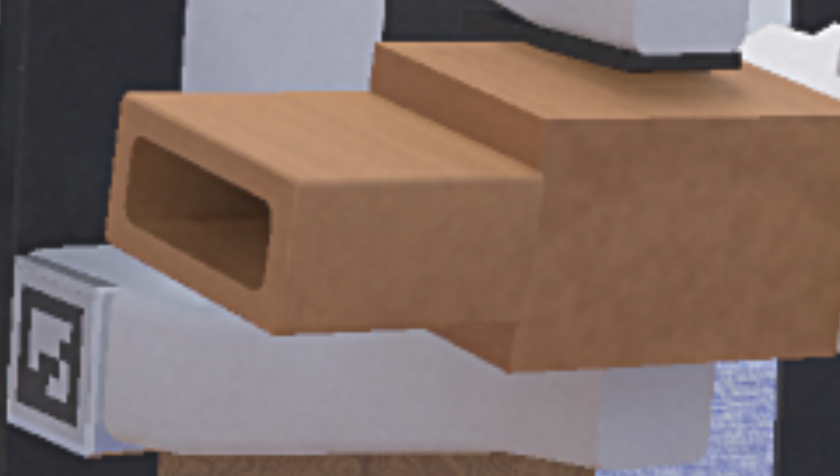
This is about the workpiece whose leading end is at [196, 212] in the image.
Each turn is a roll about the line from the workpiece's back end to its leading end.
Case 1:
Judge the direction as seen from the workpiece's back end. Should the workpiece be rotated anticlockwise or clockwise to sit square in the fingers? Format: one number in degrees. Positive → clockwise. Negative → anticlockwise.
+5
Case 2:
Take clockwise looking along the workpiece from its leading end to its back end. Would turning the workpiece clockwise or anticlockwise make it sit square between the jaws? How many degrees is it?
anticlockwise, 5°
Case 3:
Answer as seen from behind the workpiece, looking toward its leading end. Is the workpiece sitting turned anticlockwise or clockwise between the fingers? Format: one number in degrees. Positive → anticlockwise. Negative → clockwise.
+5
